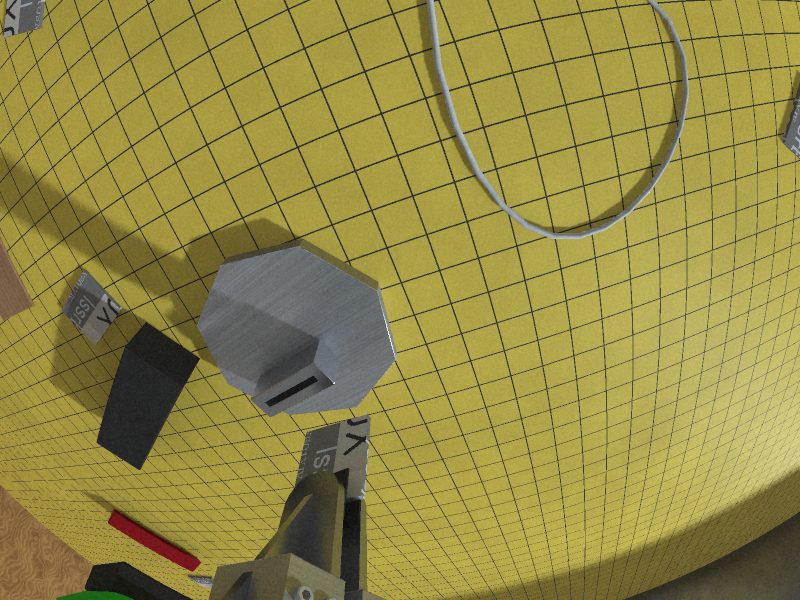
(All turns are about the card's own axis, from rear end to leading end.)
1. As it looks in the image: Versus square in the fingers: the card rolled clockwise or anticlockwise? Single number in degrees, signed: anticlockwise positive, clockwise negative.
-10
